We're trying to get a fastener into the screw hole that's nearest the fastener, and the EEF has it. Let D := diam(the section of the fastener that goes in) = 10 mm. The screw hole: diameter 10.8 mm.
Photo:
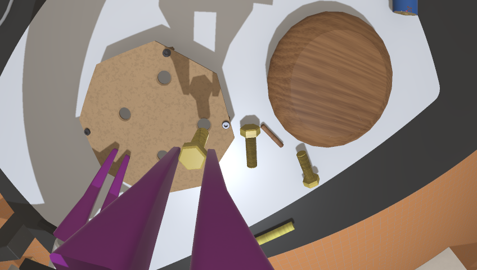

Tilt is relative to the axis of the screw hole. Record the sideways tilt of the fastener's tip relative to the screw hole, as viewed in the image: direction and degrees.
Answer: Right, 4°

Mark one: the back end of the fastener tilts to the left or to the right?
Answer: left

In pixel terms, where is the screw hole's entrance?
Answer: [203, 125]

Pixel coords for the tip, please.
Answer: [202, 133]

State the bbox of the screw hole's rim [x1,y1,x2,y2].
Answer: [197, 118, 210, 131]

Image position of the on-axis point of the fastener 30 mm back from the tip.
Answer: [194, 151]

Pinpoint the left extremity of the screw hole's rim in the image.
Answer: [197, 123]

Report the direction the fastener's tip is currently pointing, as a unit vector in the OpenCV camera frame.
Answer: [0.02, -0.38, 0.92]

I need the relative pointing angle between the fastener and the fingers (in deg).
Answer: 4°

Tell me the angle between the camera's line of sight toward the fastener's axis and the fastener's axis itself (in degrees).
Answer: 24°

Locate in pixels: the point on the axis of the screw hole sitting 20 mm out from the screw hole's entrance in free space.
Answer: [201, 134]

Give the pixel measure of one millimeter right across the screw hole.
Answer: 1.2

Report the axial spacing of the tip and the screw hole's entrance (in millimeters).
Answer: 16 mm

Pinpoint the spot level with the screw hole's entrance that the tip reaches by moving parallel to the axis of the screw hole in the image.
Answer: [204, 125]

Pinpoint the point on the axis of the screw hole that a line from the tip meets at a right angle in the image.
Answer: [202, 132]

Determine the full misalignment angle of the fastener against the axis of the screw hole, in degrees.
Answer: 4°
